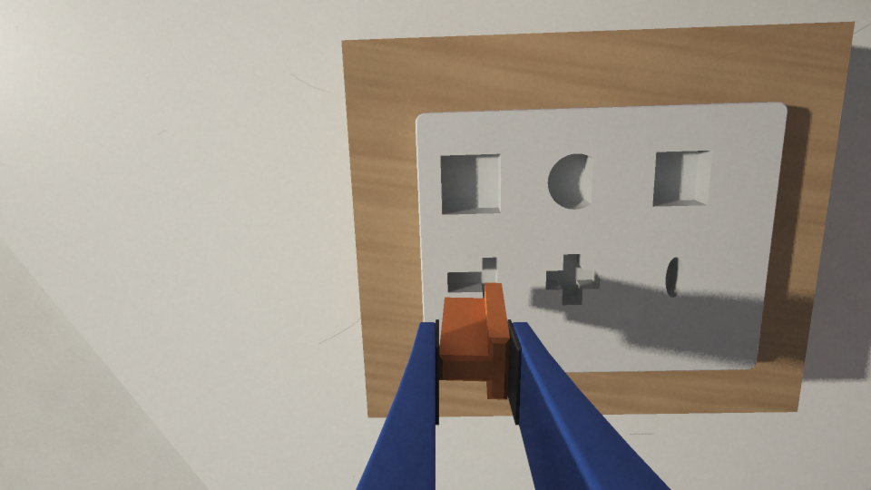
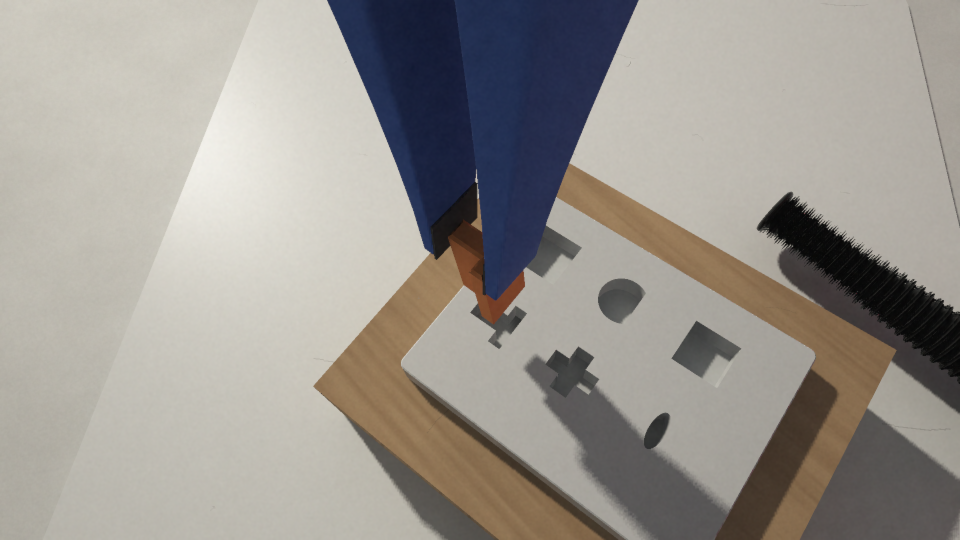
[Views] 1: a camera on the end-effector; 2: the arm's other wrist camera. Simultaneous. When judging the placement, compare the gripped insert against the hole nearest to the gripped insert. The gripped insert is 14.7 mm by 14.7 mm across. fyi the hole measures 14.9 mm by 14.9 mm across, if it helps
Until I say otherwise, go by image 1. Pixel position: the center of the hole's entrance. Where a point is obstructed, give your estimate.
(472, 282)

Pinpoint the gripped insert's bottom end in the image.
(472, 307)

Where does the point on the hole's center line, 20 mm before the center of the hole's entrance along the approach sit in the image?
(475, 306)

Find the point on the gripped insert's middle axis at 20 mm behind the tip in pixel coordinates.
(473, 343)

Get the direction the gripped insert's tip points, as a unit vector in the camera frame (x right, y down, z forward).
[0.06, -0.31, 0.95]

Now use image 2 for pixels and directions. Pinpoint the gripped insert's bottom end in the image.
(489, 292)

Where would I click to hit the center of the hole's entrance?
(494, 318)

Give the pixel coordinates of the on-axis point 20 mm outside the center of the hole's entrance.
(492, 292)

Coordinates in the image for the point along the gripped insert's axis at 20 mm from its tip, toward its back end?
(482, 263)

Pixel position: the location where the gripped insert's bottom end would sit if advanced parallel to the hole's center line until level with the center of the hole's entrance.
(492, 317)

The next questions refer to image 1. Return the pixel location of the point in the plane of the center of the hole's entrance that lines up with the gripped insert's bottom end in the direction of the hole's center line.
(470, 283)

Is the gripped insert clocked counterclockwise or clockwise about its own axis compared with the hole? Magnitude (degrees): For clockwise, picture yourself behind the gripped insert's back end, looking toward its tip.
2° clockwise

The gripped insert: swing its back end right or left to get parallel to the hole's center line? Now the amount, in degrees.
2° right

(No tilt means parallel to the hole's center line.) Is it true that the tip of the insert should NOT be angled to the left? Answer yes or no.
no

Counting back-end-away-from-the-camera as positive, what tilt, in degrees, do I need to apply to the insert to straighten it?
-3 degrees

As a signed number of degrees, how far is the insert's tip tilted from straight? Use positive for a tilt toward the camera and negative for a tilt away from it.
+3°

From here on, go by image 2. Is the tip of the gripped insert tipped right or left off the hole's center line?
Right

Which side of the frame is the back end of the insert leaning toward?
Left

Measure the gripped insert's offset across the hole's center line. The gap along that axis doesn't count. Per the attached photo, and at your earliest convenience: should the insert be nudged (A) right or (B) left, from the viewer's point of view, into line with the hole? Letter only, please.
A

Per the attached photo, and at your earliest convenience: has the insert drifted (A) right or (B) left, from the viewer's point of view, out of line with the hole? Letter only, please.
B

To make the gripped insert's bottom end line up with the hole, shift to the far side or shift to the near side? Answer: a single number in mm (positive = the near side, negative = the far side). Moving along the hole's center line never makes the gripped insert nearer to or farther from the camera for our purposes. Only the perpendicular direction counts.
0.3
